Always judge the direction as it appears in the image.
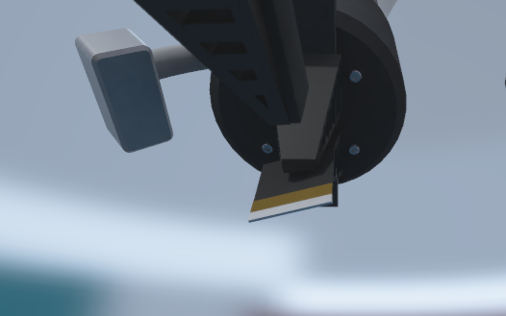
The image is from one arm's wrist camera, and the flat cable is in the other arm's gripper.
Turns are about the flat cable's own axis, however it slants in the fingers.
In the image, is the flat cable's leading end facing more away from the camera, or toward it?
Toward
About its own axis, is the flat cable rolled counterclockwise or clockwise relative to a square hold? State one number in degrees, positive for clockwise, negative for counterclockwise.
-17
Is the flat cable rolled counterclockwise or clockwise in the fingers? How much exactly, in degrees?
Counterclockwise, 17°
